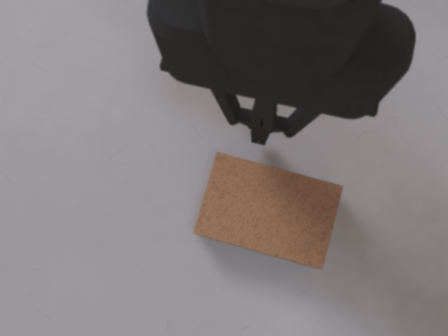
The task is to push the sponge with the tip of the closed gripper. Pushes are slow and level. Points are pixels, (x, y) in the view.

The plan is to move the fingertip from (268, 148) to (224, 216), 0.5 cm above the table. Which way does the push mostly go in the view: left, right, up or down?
down

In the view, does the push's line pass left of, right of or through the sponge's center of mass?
Left of it

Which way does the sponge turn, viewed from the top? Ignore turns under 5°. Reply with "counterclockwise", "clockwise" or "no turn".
counterclockwise
